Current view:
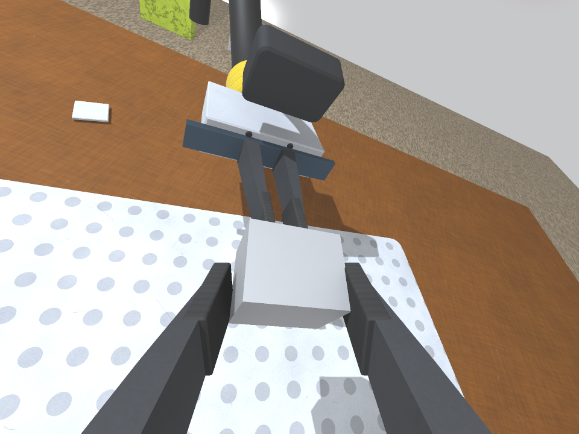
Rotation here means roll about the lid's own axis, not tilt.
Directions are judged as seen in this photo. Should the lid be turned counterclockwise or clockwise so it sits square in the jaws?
counterclockwise
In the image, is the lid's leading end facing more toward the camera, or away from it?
away
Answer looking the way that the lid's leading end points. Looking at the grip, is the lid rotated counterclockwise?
no
